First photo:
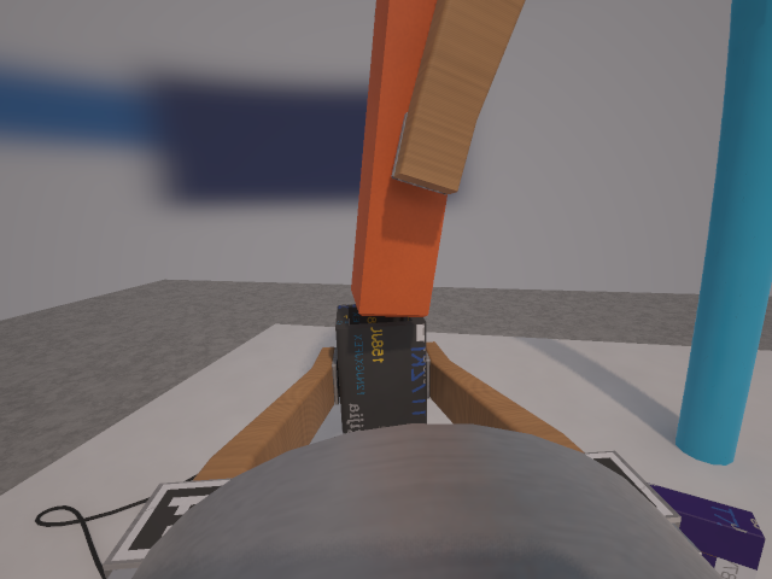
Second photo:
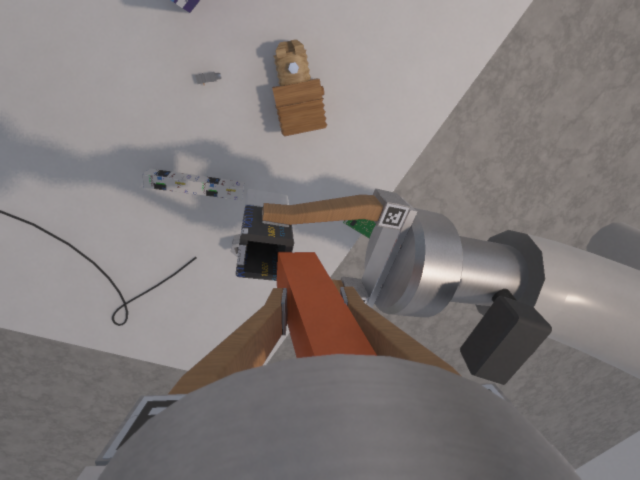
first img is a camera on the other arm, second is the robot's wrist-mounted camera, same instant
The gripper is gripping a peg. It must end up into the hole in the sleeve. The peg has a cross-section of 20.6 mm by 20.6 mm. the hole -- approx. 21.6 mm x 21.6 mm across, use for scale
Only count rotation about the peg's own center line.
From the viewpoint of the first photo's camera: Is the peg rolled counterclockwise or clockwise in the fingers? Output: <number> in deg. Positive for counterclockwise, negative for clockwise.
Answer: -6

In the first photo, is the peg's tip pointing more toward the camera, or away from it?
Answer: away
